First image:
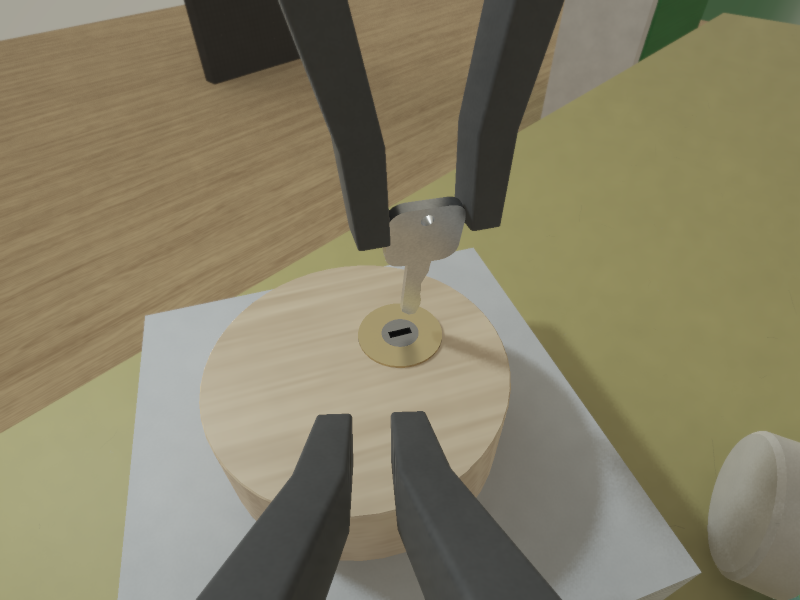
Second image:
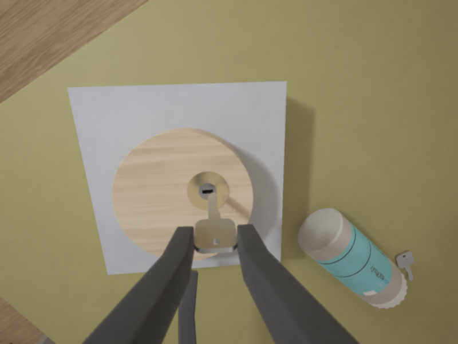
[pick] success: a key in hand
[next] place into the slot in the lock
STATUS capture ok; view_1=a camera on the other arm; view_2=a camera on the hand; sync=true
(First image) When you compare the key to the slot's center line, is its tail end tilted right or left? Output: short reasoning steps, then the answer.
Tip at [410, 311]
50 mm back along its center line: [426, 212]
If it were straight, that would be at [412, 190]
The difference has a component of 13.1 px right
At about 3.51 px/mm, that's 13.1 / 3.51 = 3.7 mm
Its tail end leans asin(3.7 / 50) = 4° that way, so its tip points left
Answer: right
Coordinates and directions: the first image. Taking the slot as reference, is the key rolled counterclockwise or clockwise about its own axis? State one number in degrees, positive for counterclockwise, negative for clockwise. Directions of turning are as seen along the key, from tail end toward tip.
-2
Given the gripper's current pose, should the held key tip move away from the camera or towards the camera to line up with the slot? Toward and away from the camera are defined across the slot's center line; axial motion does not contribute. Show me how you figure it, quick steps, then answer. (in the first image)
The first image: tip at [410, 311], slot at [400, 332]
The second image: tip at [213, 194], slot at [207, 191]
Let g be the gap along the axis, d the offset away from the first image's camera, and s the offset to the right in the first image
s ≈ 4.0 mm
In the first image it looks 7.8 mm out along the axis: 0.67 g + 0.74 d - 0.01 s = 7.8
In the second image it looks 1.6 mm out along the axis: 0.35 g - 0.92 d + 0.19 s = 1.6
Solving: g = 8.9 mm, d = 2.5 mm
Answer: towards
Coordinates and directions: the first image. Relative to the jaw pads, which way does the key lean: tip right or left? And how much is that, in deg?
1° left
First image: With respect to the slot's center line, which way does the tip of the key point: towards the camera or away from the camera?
away
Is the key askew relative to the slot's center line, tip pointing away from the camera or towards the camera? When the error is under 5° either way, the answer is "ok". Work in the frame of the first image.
away
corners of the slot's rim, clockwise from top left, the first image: [388, 332], [409, 327], [412, 332], [390, 338]
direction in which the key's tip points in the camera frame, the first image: [-0.07, 0.57, 0.82]
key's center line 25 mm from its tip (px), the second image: [214, 216]
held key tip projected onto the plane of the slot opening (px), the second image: [213, 189]
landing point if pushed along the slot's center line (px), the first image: [410, 327]
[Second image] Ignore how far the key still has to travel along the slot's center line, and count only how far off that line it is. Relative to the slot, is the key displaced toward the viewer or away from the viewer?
Toward the viewer
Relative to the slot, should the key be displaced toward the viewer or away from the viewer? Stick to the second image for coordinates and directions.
Away from the viewer
